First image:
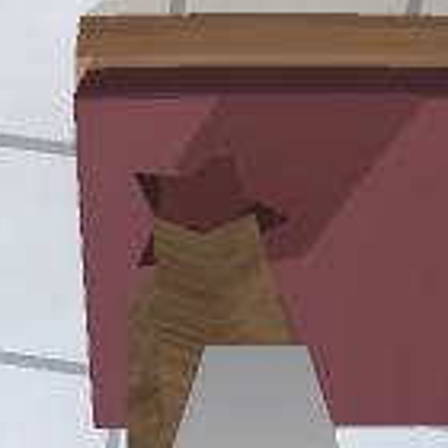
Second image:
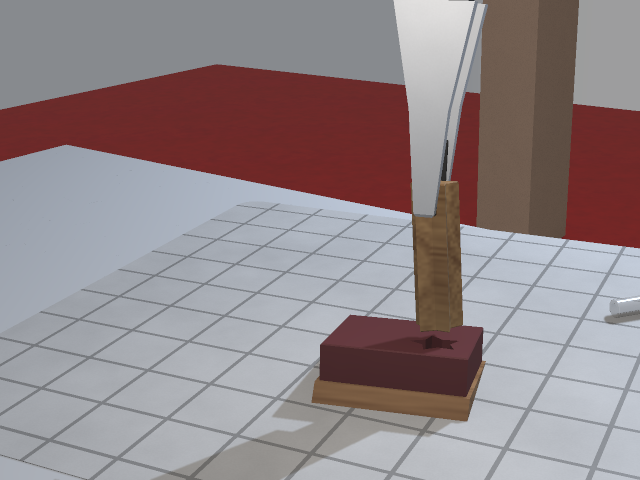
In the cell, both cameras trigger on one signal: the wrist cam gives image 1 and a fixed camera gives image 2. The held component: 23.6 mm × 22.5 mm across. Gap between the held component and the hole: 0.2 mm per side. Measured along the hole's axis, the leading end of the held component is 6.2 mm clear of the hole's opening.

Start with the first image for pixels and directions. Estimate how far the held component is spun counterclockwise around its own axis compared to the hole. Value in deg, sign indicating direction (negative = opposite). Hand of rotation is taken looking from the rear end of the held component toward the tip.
-18

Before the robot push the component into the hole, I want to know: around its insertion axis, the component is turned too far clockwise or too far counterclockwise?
Too far clockwise

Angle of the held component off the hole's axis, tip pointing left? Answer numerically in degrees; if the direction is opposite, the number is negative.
4

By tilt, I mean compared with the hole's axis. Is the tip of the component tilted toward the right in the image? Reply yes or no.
no

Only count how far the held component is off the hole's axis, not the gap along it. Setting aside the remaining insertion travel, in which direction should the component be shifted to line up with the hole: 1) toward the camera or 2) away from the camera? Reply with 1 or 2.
1
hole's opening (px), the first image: (204, 219)
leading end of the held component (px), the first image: (204, 277)
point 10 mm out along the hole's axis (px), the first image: (202, 243)
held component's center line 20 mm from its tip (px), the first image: (213, 335)
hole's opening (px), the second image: (435, 343)
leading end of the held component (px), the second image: (438, 327)
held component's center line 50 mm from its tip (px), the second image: (434, 227)
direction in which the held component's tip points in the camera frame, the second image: [0.06, 0.98, 0.17]
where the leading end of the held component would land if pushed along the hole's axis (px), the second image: (437, 339)
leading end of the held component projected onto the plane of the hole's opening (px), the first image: (205, 261)

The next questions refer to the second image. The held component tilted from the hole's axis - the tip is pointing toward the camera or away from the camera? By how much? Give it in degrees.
toward, 1 degree
